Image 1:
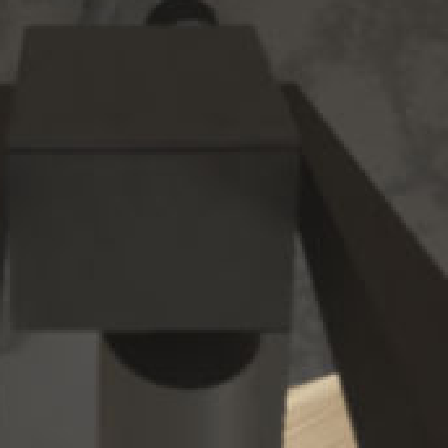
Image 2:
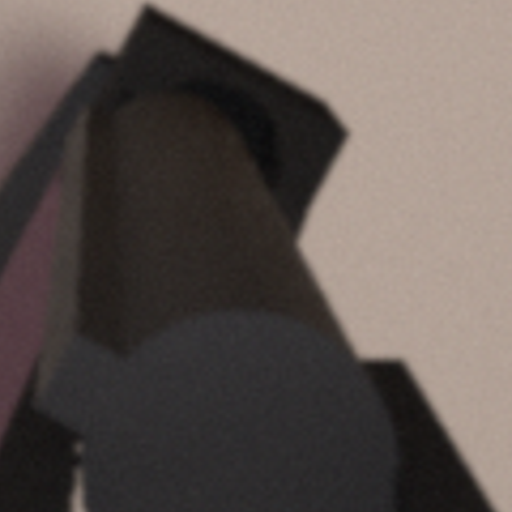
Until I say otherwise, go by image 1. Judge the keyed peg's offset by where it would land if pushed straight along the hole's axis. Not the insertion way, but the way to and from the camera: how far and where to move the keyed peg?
2.6 mm farther from the camera
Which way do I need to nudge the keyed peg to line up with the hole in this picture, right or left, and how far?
Left, 6.1 mm
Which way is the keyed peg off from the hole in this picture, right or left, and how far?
Right, 6.1 mm
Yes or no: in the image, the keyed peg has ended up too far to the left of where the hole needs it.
No
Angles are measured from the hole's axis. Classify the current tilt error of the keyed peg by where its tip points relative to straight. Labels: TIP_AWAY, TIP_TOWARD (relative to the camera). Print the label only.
TIP_TOWARD
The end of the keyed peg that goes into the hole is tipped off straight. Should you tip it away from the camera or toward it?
away
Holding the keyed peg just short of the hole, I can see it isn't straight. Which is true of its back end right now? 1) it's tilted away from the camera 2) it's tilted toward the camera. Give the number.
1
